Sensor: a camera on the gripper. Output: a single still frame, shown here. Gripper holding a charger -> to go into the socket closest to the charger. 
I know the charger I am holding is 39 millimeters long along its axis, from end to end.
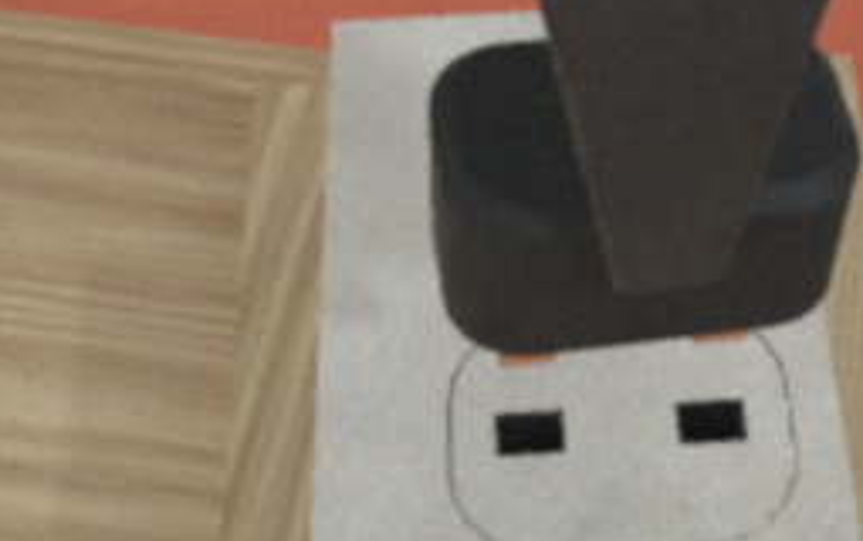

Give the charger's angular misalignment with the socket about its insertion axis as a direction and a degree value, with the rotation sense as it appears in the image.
anticlockwise 7 deg
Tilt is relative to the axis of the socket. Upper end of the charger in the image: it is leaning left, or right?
right
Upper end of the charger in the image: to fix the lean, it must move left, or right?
left
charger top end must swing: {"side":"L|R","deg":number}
{"side":"L","deg":4}
